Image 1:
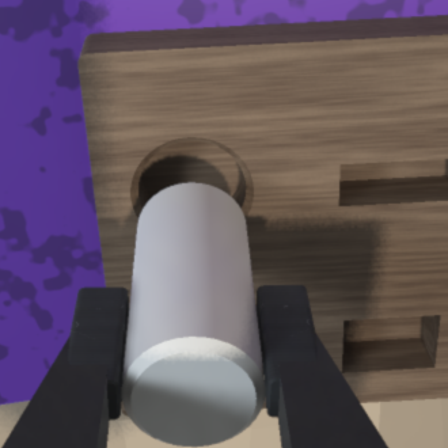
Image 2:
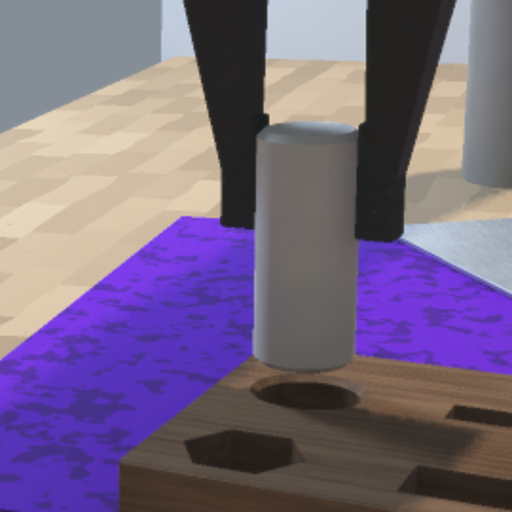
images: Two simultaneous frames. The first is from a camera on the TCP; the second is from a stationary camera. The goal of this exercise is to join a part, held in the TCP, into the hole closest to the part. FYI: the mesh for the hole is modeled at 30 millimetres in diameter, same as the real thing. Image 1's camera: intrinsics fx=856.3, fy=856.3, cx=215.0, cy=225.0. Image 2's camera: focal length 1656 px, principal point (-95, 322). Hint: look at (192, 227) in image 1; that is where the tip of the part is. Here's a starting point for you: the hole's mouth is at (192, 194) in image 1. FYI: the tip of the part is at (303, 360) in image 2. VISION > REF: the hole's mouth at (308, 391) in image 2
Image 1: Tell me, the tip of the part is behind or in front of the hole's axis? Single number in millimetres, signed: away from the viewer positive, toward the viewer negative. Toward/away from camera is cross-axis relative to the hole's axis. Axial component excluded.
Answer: 4
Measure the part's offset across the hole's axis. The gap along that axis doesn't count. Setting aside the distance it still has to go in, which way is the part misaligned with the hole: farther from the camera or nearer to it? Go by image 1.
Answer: Farther
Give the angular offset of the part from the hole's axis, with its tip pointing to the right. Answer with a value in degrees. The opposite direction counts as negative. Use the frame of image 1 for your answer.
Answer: 1
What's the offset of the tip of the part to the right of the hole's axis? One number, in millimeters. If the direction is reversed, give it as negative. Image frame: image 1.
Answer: 0
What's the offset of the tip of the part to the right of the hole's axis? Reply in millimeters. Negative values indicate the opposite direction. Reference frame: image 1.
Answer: 0
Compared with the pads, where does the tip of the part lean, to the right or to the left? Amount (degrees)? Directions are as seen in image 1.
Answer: 0 degrees
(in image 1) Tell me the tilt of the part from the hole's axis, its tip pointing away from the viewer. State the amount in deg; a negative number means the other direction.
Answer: -1
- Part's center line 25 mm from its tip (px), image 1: (192, 279)
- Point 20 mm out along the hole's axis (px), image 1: (193, 230)
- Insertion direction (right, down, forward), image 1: [-0.04, -0.49, 0.87]
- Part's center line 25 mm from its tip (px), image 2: (305, 277)
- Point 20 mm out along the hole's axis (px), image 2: (311, 326)
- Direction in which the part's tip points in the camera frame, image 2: [0.04, 0.96, 0.28]
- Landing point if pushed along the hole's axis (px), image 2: (302, 395)
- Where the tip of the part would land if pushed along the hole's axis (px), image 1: (191, 208)
